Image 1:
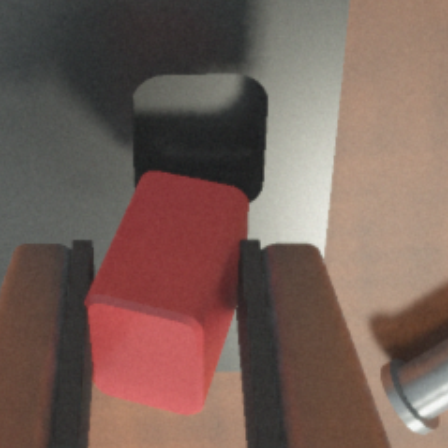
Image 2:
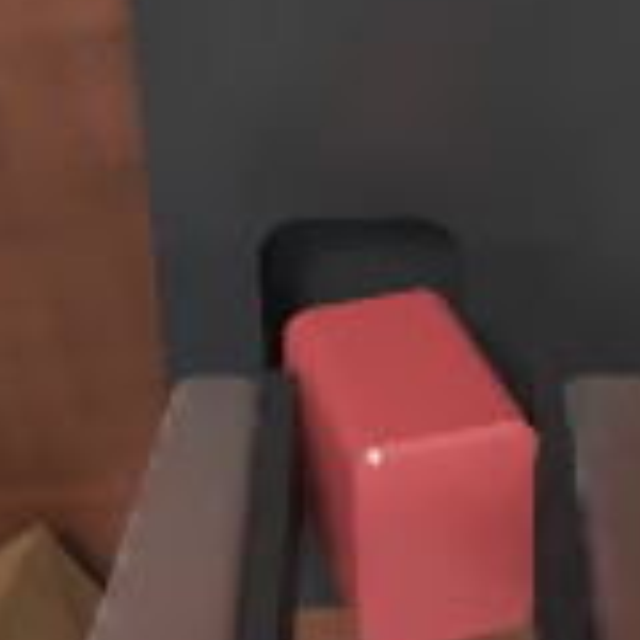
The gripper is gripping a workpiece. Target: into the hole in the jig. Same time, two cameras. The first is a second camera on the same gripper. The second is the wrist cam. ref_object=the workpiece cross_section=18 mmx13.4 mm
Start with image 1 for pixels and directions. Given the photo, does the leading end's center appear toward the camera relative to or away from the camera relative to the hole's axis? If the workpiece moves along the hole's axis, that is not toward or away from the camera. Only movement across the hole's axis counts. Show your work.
Image 1: leading end at [195, 227], hole at [199, 144]
Image 2: leading end at [367, 394], hole at [361, 324]
Let g be the gap along the axis, d the offset away from image 1's camera, and s the offset to the right in image 1
s ≈ -1.0 mm
In image 1 it looks 10.1 mm out along the axis: 0.6 g + 0.8 d = 10.1
In image 2 it looks 5.6 mm out along the axis: 0.58 g - 0.81 d + 0.09 s = 5.6
Solving: g = 13.4 mm, d = 2.6 mm
So: away

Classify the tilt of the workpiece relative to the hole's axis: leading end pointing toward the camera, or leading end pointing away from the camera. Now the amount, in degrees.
toward, 5 degrees

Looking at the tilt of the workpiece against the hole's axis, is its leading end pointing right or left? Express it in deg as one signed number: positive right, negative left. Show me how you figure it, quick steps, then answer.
Leading end at [195, 227]
20 mm back along its center line: [145, 353]
If it were straight, that would be at [201, 348]
The difference has a component of 56.5 px left
At about 9.1 px/mm, that's 56.5 / 9.1 = 6.2 mm
Its rear end leans asin(6.2 / 20) = 18° that way, so its leading end points right
So: 18
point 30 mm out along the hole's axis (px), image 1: [209, 309]
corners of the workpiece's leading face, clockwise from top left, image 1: [146, 168], [245, 188], [241, 282], [150, 261]
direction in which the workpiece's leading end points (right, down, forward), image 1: [0.33, -0.65, 0.68]
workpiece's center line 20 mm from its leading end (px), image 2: [447, 538]
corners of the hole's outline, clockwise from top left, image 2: [255, 217], [462, 217], [460, 424], [268, 423]
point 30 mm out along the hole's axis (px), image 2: [350, 565]
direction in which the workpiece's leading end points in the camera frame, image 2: [-0.26, -0.42, 0.87]
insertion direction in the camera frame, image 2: [0.05, -0.53, 0.84]
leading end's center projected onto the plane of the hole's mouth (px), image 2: [371, 299]
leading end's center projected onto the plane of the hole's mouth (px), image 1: [192, 160]

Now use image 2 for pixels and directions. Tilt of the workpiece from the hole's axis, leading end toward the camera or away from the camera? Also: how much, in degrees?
away, 7 degrees

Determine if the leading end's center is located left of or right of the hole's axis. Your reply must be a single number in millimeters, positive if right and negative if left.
0.8

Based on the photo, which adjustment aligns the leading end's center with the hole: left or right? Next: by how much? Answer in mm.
left, 0.8 mm
